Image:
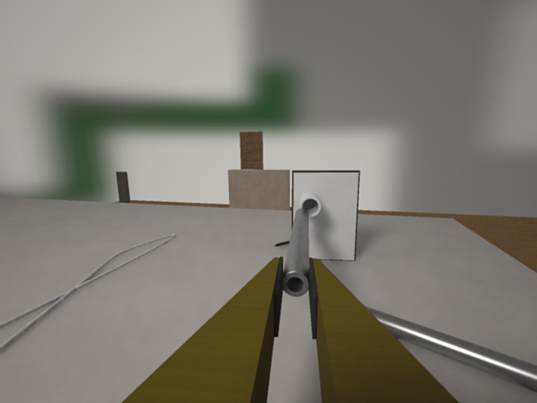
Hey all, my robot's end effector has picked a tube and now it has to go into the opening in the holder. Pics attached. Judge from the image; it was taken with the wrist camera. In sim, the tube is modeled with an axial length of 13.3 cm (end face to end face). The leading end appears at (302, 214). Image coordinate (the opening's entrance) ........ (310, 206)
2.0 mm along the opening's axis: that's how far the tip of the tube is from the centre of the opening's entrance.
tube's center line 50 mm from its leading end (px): (300, 230)
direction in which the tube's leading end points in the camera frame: [0.13, -0.20, 0.97]
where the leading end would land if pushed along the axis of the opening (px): (302, 214)
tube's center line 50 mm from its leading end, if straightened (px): (301, 229)
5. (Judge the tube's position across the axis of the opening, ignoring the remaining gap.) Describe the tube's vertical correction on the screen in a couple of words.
Move it up
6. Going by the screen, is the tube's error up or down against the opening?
The error is down on the screen.
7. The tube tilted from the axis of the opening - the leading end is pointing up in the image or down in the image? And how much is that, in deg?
up, 0.1°
